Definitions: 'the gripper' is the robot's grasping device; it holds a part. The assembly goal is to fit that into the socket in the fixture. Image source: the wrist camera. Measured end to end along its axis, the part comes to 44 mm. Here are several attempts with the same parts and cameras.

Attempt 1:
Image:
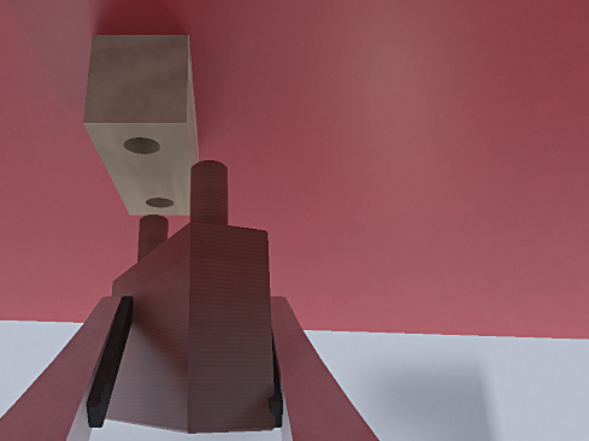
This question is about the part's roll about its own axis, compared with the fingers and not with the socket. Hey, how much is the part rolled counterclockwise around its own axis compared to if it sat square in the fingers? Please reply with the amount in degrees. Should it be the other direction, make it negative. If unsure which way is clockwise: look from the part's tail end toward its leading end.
-25
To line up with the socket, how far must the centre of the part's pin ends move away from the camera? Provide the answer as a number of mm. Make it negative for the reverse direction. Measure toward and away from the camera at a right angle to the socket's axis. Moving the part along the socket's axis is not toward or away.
8.4
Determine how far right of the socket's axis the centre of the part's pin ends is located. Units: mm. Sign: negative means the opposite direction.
5.8
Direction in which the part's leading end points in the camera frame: [0.00, -0.94, 0.35]
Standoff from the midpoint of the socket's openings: 7.3 mm

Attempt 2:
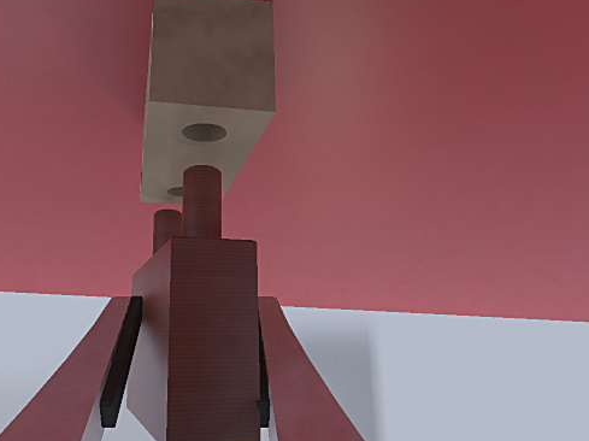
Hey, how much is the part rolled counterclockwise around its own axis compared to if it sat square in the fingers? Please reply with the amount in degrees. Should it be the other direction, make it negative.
-16
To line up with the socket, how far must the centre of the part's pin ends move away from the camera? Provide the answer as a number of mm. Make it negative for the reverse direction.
-7.7
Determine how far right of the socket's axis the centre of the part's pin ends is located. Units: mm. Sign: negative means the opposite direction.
-1.7
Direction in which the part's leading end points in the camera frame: [0.00, -0.97, 0.26]
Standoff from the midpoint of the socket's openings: 3.1 mm

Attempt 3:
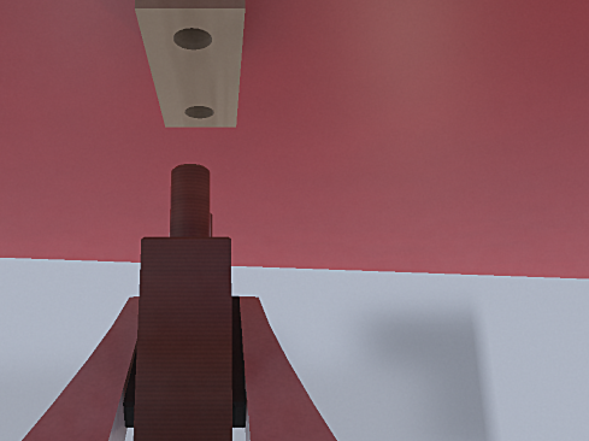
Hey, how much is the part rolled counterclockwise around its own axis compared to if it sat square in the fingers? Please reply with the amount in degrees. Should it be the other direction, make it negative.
0
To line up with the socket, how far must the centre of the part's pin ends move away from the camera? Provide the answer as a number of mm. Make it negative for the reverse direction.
0.0
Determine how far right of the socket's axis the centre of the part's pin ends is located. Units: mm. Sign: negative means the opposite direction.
0.0
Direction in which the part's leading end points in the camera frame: [0.00, -0.97, 0.26]
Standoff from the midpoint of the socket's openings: 25.8 mm

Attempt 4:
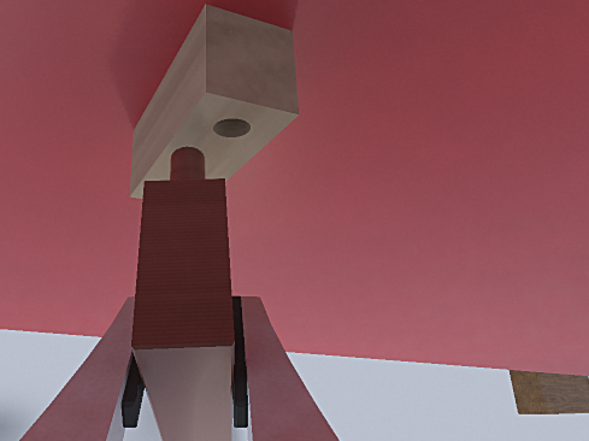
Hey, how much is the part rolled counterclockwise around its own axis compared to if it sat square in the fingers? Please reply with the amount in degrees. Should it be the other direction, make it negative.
0
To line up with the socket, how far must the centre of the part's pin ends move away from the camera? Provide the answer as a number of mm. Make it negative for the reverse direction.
-4.8
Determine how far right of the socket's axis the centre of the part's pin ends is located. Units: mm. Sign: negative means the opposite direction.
-1.9
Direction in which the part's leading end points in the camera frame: [-0.04, -0.76, 0.65]
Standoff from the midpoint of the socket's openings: 9.2 mm

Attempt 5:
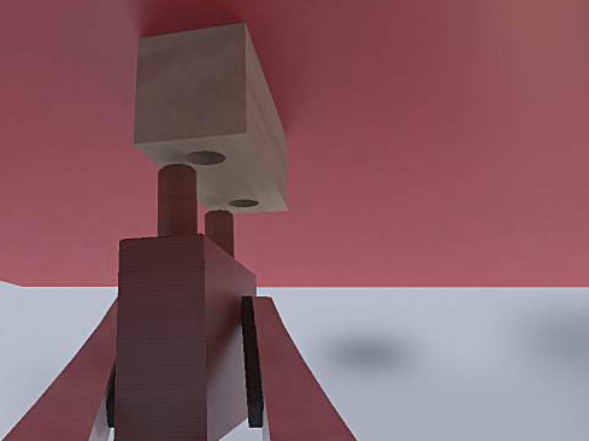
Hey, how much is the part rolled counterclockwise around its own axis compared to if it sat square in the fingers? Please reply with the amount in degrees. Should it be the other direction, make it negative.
13
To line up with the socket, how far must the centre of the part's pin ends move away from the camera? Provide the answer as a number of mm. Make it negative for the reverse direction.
-1.2
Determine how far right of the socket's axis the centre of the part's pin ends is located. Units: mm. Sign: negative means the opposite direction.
-5.3
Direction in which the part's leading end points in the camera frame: [-0.02, -0.96, 0.27]
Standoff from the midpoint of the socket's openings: 1.8 mm

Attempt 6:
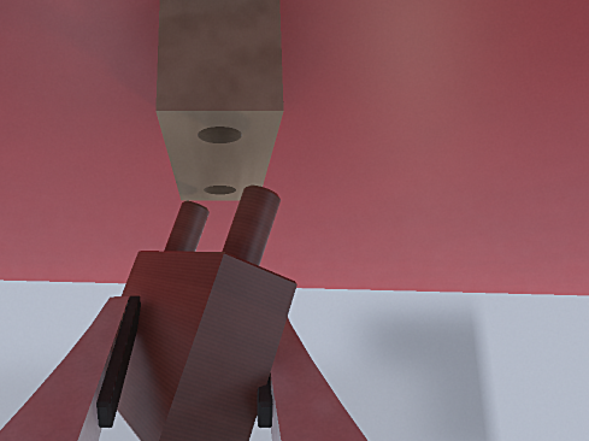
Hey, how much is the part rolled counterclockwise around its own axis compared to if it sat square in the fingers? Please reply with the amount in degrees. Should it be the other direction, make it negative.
-25
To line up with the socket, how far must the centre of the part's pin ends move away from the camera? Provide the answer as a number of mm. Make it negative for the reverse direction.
-6.1
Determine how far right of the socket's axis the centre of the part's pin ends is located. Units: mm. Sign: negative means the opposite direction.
1.1
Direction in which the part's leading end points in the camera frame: [0.33, -0.92, 0.23]
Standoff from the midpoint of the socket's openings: 5.0 mm

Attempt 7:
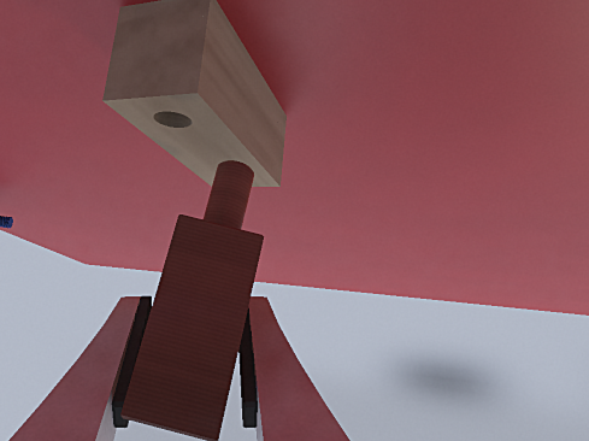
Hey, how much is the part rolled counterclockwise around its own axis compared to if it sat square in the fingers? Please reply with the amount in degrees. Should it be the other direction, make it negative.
-4
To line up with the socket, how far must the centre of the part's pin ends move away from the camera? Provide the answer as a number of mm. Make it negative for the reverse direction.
1.0
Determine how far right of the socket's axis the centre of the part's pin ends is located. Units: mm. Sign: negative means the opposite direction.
6.1
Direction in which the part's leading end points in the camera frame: [0.24, -0.91, 0.34]
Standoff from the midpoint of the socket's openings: 10.3 mm

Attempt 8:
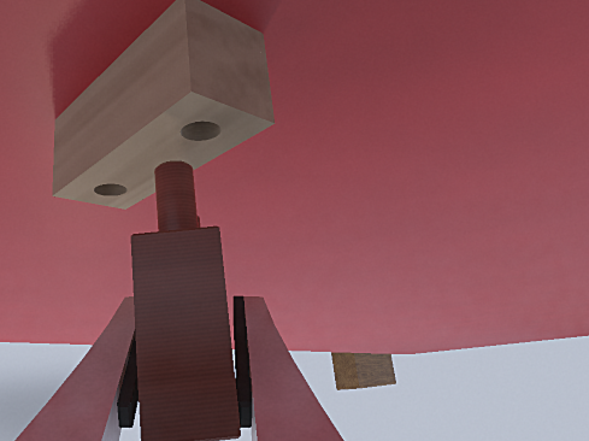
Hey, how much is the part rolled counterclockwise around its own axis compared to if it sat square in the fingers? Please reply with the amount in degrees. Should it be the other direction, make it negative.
0
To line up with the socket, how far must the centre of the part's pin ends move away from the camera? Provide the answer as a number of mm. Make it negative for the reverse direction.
-4.6
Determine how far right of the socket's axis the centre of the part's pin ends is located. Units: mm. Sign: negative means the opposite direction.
5.7
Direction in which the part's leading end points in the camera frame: [-0.10, -0.95, 0.30]
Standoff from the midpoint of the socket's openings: 5.3 mm
